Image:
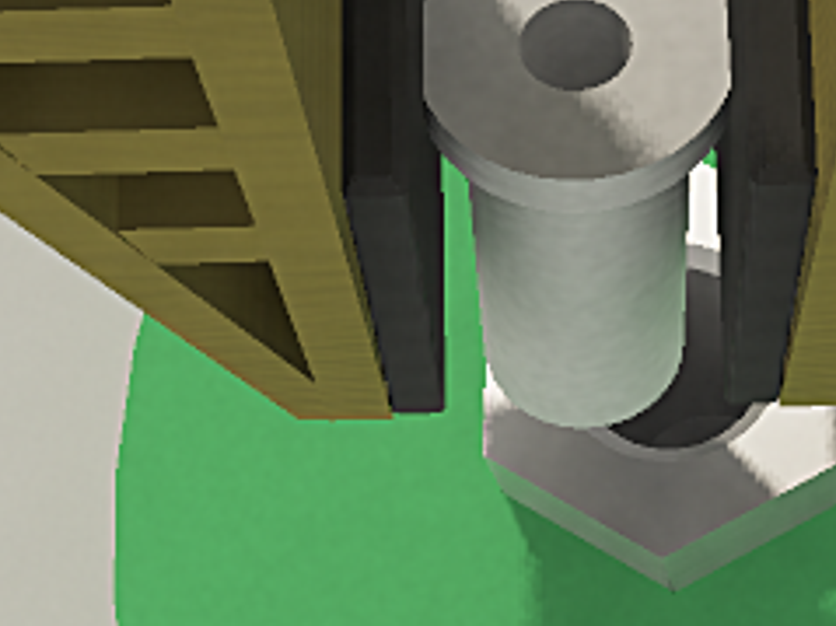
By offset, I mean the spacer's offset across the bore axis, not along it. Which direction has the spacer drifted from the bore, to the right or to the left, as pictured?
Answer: It has drifted to the left.
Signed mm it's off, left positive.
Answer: 4 mm
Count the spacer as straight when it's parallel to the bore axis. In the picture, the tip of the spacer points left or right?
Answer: left
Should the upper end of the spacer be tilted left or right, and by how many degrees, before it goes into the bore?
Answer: Left, 10 degrees
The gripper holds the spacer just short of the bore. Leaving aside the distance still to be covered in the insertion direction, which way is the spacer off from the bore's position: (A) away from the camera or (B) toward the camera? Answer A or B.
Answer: B
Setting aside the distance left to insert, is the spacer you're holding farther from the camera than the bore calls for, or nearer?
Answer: Nearer
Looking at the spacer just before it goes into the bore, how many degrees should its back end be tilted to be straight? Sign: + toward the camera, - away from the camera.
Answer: +9°
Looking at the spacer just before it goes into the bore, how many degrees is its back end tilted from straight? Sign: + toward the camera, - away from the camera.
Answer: -9°
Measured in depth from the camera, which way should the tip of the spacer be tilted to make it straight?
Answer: Away from the camera
